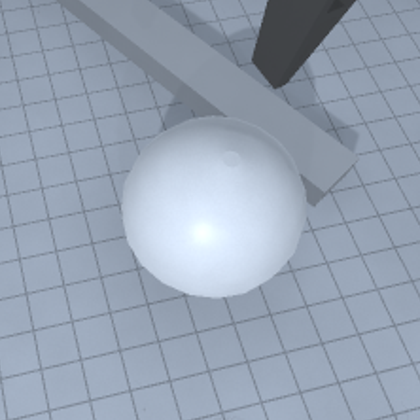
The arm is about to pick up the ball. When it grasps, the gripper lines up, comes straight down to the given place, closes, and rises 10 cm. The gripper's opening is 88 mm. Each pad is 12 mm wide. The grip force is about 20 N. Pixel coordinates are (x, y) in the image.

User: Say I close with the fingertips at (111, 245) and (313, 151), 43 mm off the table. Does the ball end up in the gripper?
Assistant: Yes.
